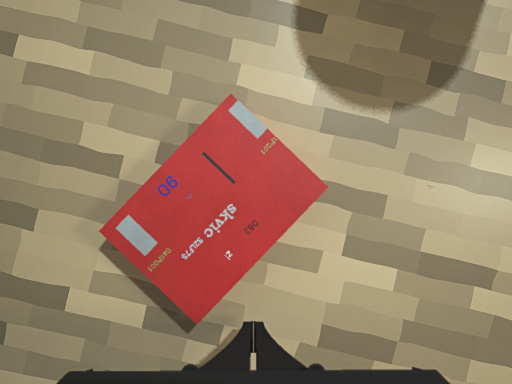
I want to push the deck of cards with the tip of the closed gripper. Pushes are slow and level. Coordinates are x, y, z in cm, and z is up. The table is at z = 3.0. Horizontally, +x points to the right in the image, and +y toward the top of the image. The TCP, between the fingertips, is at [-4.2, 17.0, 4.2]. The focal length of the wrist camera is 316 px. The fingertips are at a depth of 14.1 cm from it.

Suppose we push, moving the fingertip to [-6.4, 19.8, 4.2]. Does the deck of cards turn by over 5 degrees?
Yes.

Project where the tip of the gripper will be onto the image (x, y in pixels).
[202, 266]
